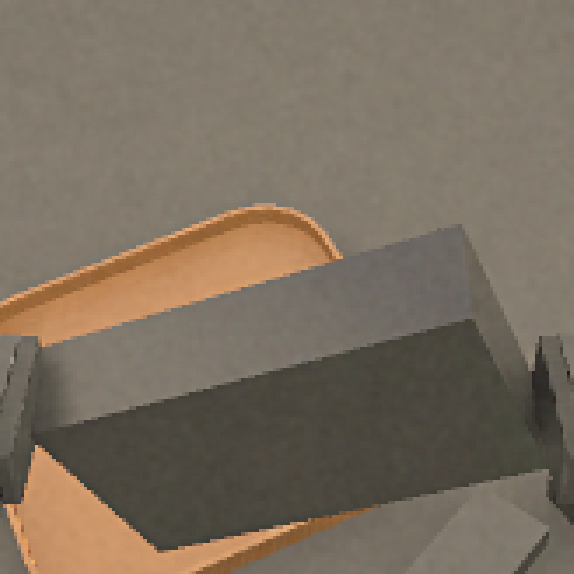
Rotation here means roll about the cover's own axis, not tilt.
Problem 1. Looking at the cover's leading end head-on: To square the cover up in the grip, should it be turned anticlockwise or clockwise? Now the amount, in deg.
anticlockwise, 24°
